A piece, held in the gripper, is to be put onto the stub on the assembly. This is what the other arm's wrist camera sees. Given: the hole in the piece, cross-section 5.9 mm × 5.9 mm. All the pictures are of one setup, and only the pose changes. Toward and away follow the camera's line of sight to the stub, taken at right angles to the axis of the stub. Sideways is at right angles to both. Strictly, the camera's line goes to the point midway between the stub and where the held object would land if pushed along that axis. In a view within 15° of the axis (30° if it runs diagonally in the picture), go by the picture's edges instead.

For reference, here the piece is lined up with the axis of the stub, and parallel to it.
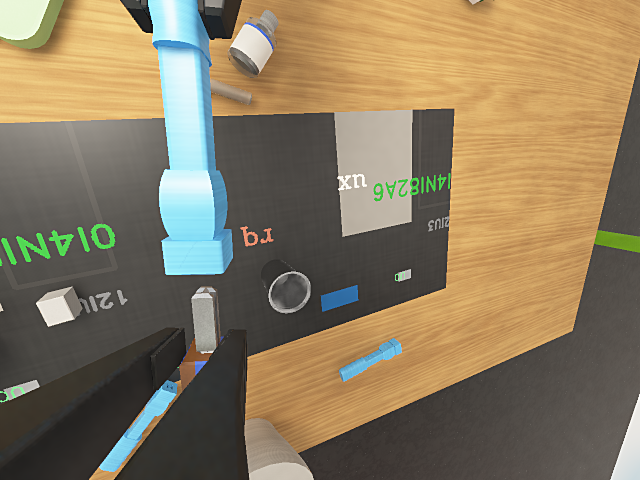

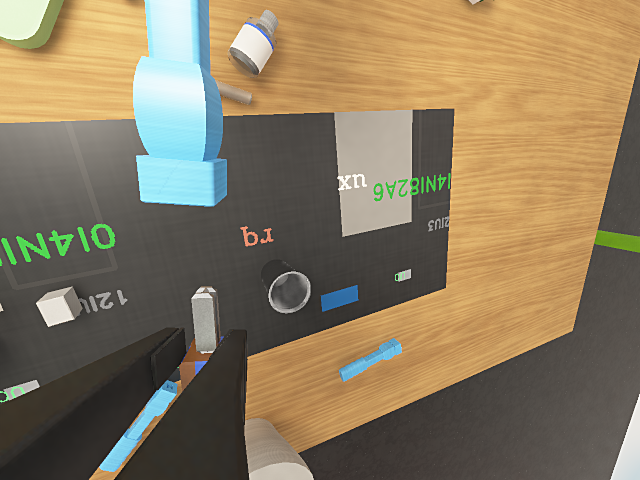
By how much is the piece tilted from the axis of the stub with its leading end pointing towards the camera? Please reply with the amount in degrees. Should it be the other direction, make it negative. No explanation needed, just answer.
-5
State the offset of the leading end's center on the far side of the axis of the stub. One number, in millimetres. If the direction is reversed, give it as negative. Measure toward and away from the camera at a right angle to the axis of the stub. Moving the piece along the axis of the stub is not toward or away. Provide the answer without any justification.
-11
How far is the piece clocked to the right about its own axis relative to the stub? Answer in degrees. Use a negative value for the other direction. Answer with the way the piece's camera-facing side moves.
0
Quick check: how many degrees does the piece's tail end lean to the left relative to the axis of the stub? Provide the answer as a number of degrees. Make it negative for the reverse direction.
-2
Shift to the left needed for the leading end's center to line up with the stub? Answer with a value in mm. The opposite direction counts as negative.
-2

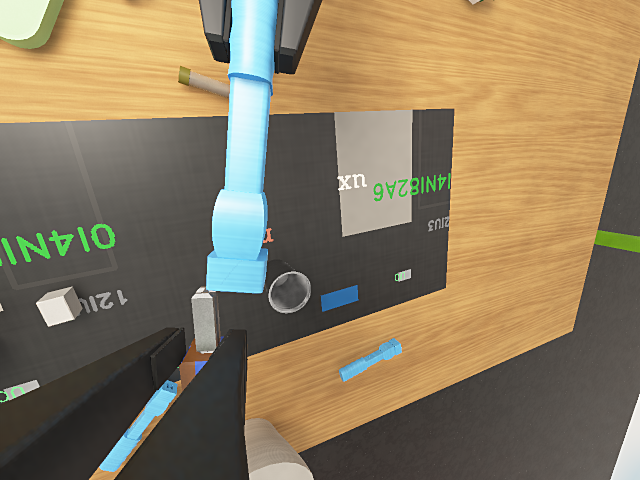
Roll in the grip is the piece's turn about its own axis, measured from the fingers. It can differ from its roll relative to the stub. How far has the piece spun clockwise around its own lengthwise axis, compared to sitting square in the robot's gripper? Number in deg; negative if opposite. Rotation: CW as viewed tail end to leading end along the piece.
0
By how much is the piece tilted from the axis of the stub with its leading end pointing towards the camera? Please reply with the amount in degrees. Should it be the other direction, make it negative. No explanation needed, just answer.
1
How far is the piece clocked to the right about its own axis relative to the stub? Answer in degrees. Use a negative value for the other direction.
0
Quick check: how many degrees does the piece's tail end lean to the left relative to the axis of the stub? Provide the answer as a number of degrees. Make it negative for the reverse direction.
-6
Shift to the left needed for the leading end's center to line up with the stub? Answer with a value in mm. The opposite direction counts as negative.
9

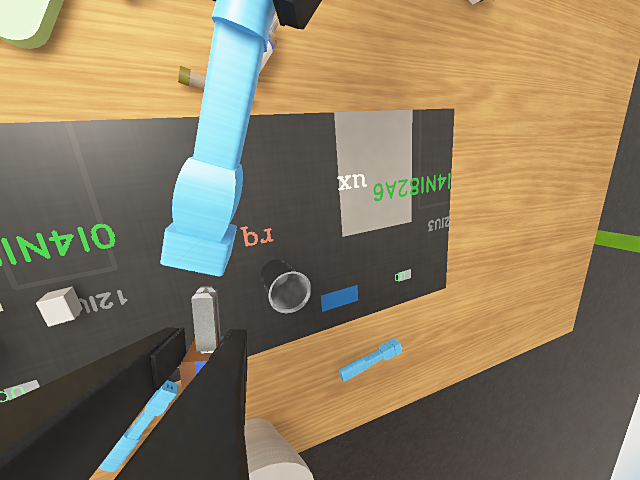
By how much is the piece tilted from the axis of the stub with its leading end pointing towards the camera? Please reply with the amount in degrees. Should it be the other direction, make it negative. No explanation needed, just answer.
-12
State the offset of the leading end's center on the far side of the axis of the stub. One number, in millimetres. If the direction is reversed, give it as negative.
-4
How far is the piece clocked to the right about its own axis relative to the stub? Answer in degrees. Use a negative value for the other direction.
2
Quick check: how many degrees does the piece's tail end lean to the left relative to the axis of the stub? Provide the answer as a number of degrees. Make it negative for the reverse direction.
-13
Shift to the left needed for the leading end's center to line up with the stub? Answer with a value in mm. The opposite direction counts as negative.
-1
